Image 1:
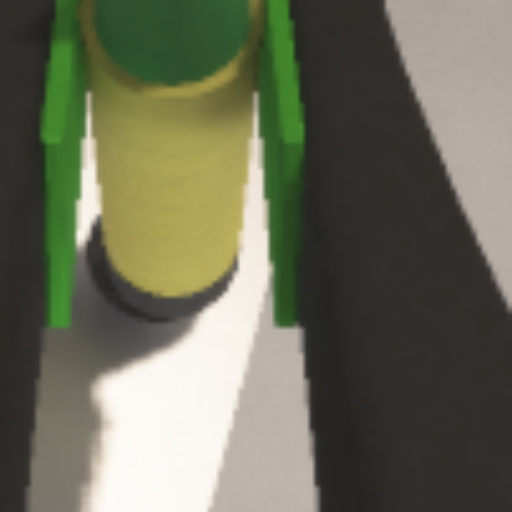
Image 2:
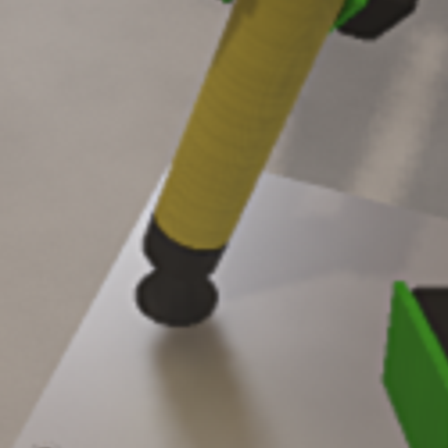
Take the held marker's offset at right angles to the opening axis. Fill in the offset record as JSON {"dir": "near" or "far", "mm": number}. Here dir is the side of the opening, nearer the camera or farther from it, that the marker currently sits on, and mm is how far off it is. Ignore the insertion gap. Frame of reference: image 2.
{"dir": "far", "mm": 2.3}
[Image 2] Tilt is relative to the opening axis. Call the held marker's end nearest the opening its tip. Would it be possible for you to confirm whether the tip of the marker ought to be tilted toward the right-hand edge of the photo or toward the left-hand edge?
It ought to be tilted toward the right-hand edge.
